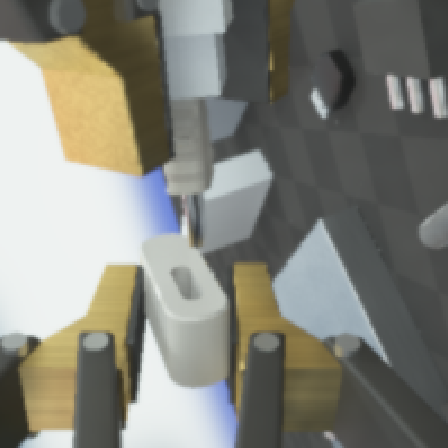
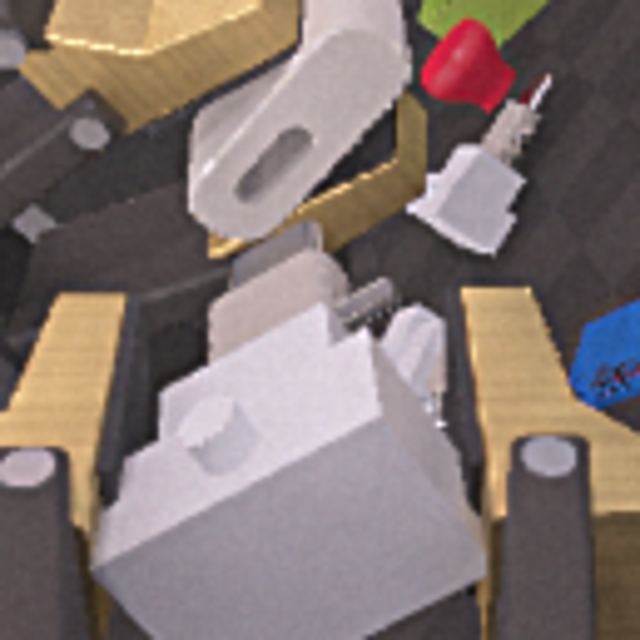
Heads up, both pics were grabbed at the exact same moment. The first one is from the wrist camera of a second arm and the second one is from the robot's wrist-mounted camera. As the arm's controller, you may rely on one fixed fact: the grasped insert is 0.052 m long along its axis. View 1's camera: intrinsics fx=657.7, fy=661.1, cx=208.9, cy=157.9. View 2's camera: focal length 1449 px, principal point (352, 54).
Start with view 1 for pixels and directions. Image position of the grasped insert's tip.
(198, 236)

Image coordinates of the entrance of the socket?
(186, 282)

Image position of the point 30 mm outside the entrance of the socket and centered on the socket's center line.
(179, 143)

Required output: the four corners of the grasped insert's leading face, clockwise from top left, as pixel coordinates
(194, 225), (207, 224), (202, 247), (188, 248)

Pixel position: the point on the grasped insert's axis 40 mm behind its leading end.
(173, 28)

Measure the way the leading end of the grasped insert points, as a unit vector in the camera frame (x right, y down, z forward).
[0.10, 0.95, 0.28]

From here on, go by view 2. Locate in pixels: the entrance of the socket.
(273, 166)

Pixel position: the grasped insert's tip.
(275, 246)

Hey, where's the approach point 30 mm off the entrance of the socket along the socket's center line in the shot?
(276, 328)

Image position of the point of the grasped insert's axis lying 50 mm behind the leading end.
(294, 551)

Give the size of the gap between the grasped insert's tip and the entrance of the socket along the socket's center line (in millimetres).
11.5 mm

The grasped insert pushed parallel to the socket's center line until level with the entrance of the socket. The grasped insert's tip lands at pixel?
(274, 189)

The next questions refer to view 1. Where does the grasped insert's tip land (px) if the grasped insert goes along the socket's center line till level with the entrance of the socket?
(200, 287)

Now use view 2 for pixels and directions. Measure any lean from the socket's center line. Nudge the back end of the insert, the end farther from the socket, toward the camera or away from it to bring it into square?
Away from it

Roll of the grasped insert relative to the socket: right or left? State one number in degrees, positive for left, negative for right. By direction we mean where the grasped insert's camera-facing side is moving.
-21

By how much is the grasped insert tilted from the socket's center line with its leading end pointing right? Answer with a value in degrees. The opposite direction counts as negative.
-1

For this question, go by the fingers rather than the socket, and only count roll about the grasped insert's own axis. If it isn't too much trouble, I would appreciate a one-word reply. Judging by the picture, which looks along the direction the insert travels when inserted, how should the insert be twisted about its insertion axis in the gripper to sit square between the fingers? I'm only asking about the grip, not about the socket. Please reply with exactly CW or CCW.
CW

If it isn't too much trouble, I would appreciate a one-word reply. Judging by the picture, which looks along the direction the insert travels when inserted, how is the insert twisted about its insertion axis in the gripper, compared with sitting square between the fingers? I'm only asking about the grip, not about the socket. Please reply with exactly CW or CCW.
CCW

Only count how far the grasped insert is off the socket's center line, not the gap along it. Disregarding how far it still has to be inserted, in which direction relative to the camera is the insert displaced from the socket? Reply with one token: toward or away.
away

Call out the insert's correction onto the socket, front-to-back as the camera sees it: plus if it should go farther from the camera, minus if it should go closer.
-3.5 mm

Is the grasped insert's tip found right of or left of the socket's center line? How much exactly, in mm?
right, 0.1 mm

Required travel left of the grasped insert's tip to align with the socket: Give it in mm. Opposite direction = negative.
0.1
